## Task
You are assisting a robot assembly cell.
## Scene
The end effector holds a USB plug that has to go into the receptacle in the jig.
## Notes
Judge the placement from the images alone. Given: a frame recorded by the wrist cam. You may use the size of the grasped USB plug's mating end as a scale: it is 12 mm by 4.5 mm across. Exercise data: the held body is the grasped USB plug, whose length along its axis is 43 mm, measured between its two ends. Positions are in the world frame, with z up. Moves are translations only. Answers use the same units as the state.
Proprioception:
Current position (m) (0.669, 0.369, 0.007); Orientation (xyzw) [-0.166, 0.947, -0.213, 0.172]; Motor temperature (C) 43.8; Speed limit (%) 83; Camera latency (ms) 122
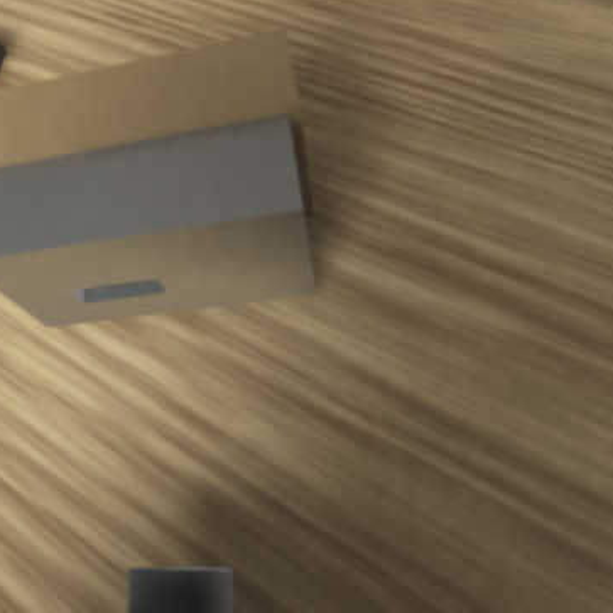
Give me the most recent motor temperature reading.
43.8 C
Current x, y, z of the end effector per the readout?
(0.669, 0.369, 0.007)
